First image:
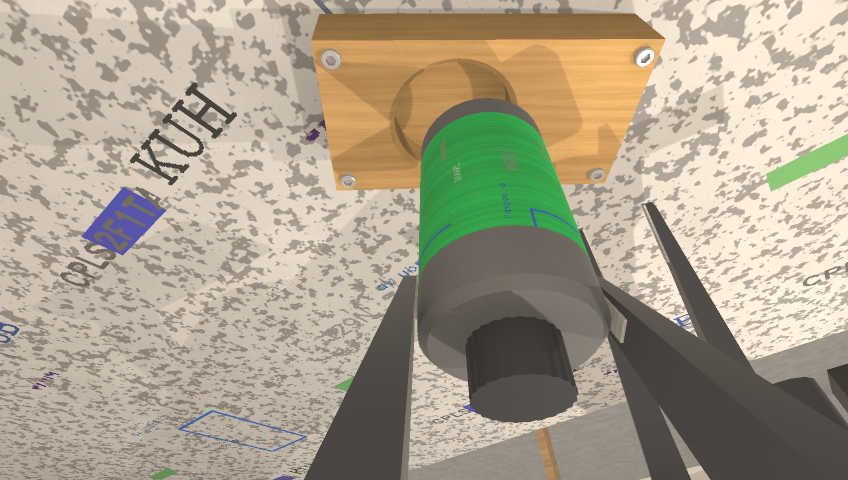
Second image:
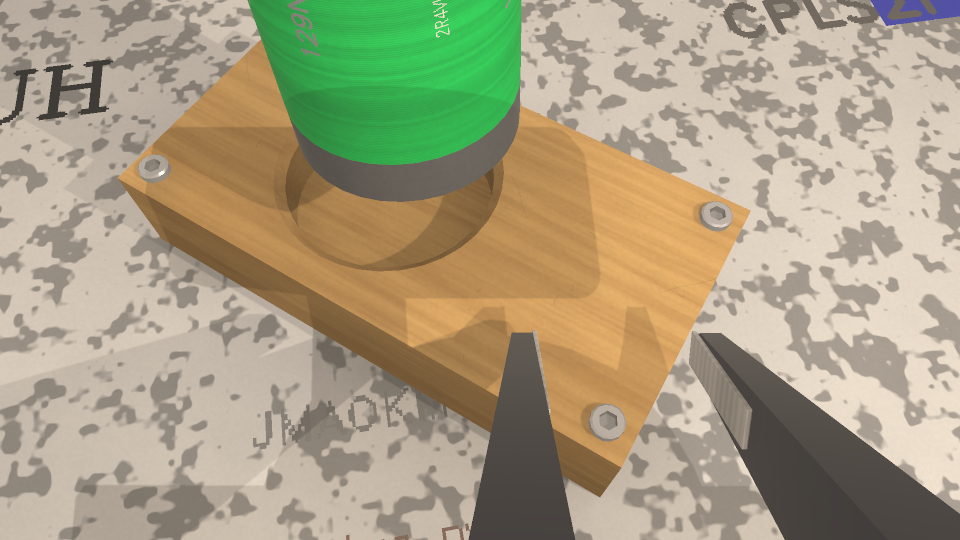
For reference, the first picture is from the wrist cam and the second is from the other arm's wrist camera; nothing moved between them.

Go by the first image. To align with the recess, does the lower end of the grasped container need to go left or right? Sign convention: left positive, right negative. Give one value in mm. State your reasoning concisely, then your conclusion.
Leading end at [480, 152], recess at [453, 123]
Gap along the axis ≈ 19.3 mm
Pushed straight in, it lands at [471, 122]
Its miss has a component of 17.9 px right
Scale that way ≈ 2.73 px/mm
Offset = 17.9 / 2.73 = 6.6 mm
So: 6.6
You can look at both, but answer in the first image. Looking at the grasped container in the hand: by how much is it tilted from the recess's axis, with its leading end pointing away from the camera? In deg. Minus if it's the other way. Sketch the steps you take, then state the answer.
If it were straight, the grasped container would be seen about 36° from end-on
It's seen about 32° from end-on
Its back end leans 36 - 32 = 4° towards the camera, so its leading end points away from the camera
So: 4
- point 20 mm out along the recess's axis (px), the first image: [460, 154]
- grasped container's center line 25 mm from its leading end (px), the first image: [488, 197]
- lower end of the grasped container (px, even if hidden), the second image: [409, 122]
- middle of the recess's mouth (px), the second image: [389, 170]
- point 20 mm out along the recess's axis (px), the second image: [377, 105]
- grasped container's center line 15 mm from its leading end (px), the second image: [398, 57]
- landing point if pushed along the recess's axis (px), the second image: [417, 183]
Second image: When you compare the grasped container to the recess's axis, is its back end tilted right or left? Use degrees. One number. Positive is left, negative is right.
2
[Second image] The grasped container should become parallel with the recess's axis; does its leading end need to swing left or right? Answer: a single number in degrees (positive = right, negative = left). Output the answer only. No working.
-2
